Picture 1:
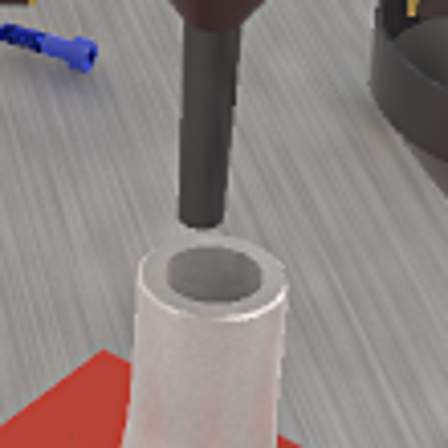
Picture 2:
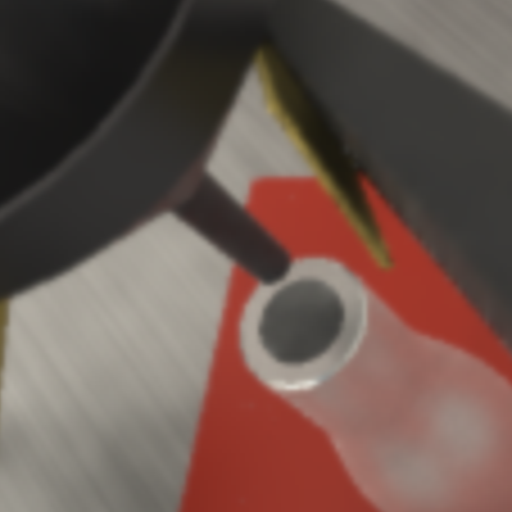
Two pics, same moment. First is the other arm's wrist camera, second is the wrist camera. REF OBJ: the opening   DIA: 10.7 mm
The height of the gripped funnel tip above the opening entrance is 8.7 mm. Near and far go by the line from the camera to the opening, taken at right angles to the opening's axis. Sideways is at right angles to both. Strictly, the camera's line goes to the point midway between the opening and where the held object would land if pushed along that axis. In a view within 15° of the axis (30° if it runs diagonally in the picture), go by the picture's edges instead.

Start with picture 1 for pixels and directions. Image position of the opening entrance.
[213, 274]
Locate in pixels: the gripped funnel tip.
[200, 217]
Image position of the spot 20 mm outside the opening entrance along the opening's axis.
[225, 111]
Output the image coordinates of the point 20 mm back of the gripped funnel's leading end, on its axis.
[211, 44]
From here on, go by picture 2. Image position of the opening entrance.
[300, 321]
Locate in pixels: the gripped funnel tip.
[272, 265]
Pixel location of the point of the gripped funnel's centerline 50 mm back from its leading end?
[31, 52]
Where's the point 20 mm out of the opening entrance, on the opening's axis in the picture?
[217, 247]
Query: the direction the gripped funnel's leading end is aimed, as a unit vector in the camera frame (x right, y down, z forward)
[0.52, 0.45, 0.73]
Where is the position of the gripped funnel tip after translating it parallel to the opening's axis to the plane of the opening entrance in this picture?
[306, 296]
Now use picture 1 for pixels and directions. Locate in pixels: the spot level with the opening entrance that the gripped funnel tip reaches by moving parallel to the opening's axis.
[195, 287]
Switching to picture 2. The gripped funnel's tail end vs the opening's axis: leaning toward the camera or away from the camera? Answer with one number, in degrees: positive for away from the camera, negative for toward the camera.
-3
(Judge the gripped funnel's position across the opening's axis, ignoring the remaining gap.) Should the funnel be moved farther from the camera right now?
No
